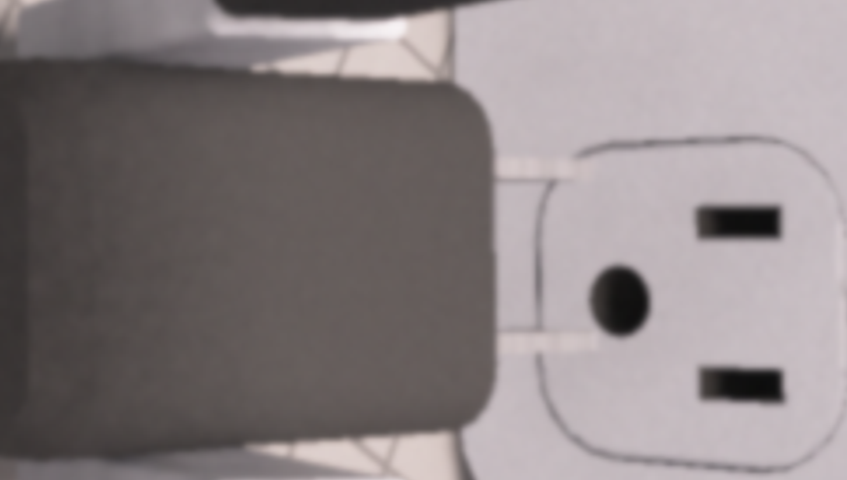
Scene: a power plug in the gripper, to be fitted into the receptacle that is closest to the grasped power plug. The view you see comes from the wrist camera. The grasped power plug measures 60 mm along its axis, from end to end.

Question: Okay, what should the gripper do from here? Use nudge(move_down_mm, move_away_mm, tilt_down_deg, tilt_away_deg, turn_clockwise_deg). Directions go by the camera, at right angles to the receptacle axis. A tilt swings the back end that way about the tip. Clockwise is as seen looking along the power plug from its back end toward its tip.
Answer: nudge(3.8, -3.8, 0, 0, 0)
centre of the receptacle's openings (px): (682, 302)
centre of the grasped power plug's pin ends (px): (507, 254)
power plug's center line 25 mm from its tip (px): (283, 255)
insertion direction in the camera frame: [0.81, 0.04, 0.59]
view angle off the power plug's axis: 38°
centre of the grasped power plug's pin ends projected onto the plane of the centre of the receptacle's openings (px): (640, 255)
